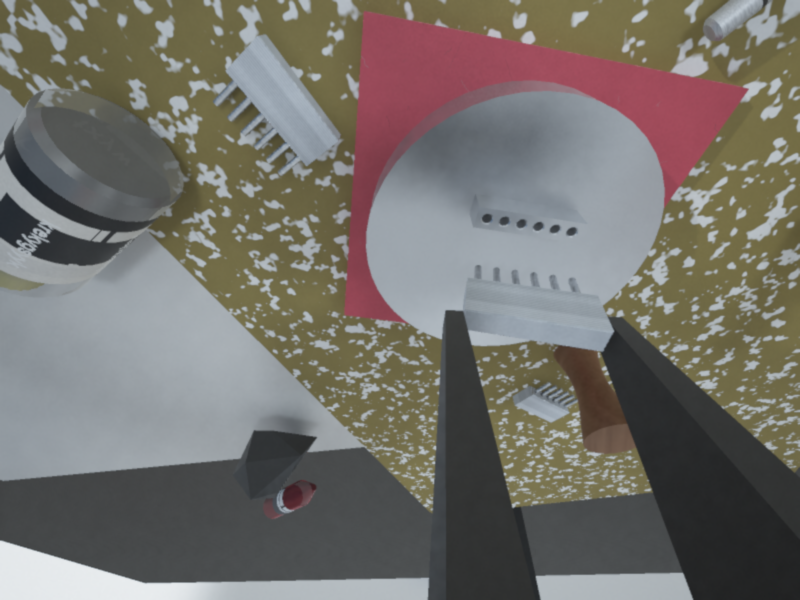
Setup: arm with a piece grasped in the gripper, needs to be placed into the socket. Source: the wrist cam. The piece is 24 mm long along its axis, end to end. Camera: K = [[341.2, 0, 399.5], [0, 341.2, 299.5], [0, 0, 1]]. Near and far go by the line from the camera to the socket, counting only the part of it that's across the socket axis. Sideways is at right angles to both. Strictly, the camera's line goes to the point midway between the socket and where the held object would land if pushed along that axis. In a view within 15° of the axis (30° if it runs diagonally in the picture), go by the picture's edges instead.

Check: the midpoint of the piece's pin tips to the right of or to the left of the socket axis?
Left

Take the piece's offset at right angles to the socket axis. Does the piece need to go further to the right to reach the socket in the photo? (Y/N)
Y

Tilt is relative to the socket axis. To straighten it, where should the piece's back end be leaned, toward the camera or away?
It should be leaned away from the camera.

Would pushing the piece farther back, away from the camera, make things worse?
Yes

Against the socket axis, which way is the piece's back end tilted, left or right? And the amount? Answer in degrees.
Left, 6 degrees

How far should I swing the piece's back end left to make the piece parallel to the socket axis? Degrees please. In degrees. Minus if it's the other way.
-6

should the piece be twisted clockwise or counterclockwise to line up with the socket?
clockwise

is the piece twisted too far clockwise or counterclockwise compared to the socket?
counterclockwise
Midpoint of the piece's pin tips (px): [524, 273]
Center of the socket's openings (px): [530, 225]
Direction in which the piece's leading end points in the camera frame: [0.20, -0.58, 0.79]
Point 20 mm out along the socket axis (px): [551, 266]
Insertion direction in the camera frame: [0.03, -0.66, 0.75]
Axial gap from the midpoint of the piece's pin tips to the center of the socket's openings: 11.3 mm
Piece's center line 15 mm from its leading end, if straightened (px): [539, 310]
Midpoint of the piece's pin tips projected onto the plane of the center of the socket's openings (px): [515, 251]
